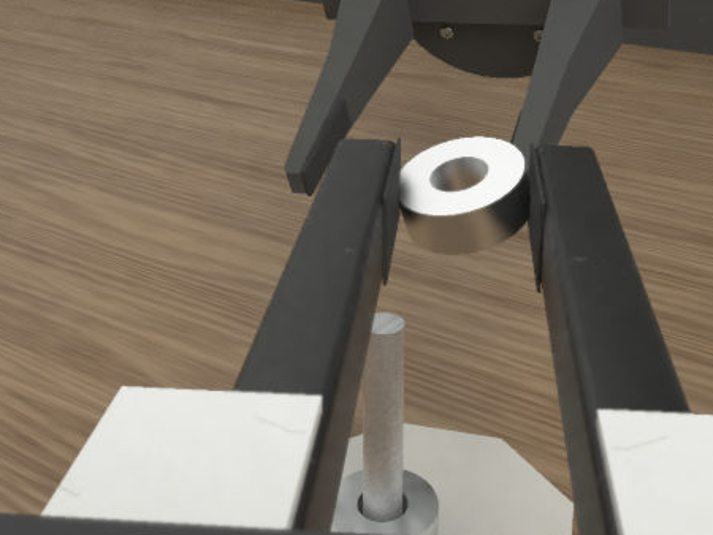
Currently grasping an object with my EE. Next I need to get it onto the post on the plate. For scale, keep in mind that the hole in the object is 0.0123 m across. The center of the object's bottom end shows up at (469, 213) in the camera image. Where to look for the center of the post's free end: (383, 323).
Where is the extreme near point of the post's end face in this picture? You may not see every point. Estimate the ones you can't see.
(382, 334)

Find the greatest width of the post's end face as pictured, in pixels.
42

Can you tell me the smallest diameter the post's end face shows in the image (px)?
21

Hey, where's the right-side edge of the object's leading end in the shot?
(533, 201)

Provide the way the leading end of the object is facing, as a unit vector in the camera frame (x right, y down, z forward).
[0.24, 0.87, 0.42]

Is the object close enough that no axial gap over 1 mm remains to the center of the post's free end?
No

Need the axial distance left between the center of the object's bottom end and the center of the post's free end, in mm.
31.9

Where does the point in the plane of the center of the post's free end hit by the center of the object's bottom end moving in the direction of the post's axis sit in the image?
(465, 352)

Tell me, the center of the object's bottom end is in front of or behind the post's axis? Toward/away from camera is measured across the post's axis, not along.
In front

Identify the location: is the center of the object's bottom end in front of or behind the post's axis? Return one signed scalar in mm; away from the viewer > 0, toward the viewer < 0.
-11.5

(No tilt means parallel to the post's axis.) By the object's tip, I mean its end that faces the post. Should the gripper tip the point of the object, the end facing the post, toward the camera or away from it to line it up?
Toward the camera

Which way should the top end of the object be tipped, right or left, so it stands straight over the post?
It should be tipped right.

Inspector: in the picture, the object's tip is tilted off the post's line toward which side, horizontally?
Right
